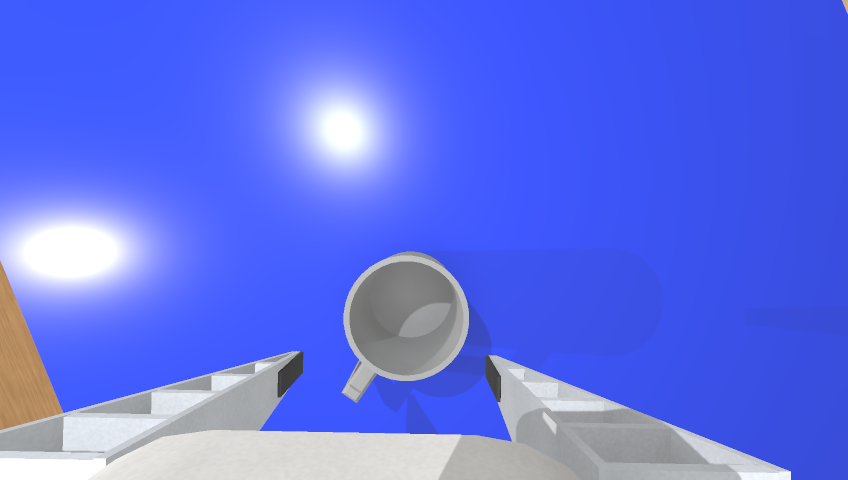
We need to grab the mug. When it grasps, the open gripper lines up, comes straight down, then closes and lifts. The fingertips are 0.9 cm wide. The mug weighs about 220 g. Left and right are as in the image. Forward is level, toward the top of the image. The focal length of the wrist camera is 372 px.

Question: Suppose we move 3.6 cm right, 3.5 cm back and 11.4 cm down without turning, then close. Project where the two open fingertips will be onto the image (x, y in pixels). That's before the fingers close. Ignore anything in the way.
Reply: (402, 359) and (508, 361)

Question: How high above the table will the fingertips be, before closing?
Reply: 4.9 cm

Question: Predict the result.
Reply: A finger hits the mug on the way in.

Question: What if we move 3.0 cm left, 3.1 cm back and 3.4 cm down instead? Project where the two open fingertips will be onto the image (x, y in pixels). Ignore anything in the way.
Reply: (266, 401) and (416, 404)

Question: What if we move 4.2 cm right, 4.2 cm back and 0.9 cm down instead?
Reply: (403, 450) and (574, 453)

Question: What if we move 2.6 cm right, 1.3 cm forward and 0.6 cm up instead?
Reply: (362, 334) and (551, 338)

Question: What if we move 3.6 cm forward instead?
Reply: (302, 277) and (484, 281)

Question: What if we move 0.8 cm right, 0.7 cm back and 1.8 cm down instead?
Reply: (331, 364) and (495, 368)

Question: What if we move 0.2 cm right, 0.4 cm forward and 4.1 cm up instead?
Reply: (269, 392) and (515, 397)

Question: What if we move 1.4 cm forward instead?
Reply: (303, 329) and (485, 333)

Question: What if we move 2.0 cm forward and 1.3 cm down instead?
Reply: (312, 309) and (480, 312)
